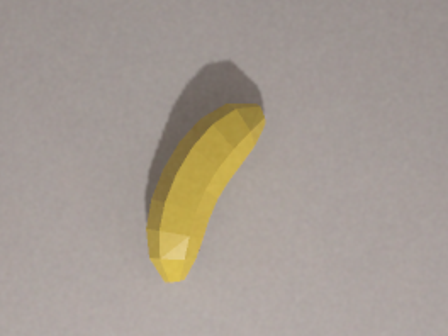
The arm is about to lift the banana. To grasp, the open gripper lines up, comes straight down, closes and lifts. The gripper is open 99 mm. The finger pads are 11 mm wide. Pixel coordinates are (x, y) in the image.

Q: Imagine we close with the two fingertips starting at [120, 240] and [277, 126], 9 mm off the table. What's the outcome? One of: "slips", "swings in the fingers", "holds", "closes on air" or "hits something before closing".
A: holds
